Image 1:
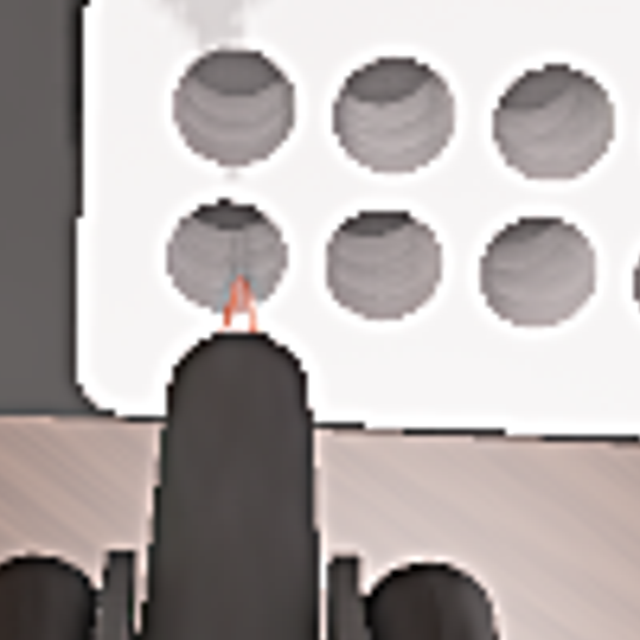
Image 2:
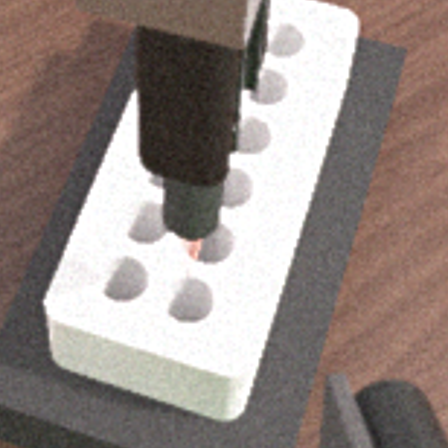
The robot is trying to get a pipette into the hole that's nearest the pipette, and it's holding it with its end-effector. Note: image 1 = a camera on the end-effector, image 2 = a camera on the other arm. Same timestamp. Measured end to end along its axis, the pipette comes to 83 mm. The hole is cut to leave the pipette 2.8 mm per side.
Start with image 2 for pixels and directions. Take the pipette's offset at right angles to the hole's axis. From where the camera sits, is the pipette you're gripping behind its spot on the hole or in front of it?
Behind
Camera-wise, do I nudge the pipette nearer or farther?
nearer
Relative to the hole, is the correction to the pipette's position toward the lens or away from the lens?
Toward the lens
